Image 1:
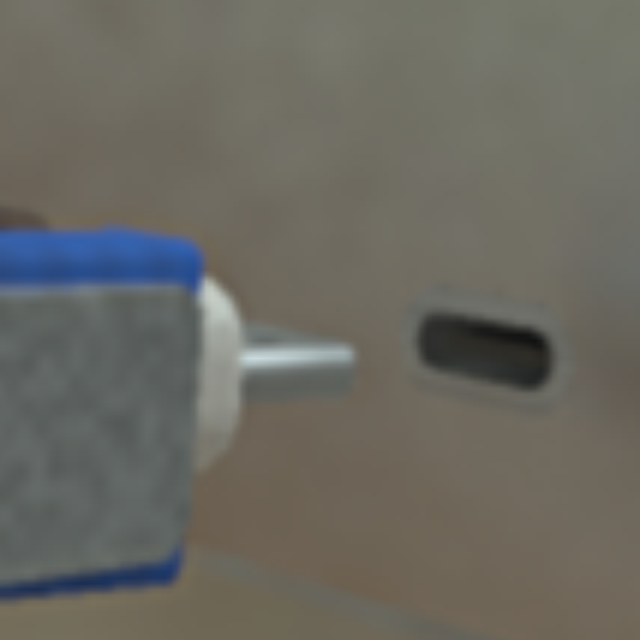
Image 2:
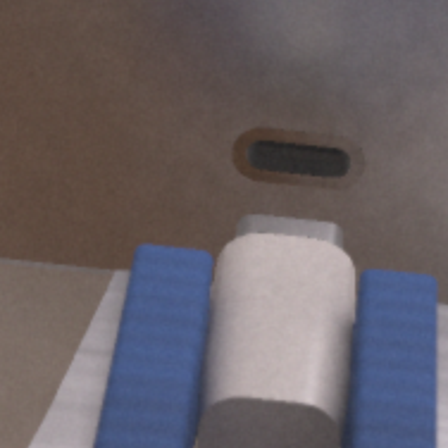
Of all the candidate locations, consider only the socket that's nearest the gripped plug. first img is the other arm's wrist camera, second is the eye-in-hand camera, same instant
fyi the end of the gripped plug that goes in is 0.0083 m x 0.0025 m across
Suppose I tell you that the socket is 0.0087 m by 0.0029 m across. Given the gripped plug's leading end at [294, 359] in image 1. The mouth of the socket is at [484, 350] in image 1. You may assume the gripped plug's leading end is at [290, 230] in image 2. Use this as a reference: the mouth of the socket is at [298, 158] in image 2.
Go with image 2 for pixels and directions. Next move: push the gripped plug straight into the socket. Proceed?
Yes. It's lined up and straight, so push it straight in.
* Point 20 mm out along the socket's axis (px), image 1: [128, 367]
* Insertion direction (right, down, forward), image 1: [0.85, -0.07, 0.52]
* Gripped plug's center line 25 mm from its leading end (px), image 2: [270, 424]
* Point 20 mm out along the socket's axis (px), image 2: [284, 294]
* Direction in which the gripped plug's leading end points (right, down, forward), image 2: [0.00, -0.60, 0.80]
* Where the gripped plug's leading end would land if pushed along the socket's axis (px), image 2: [298, 158]
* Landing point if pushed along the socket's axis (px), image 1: [483, 350]
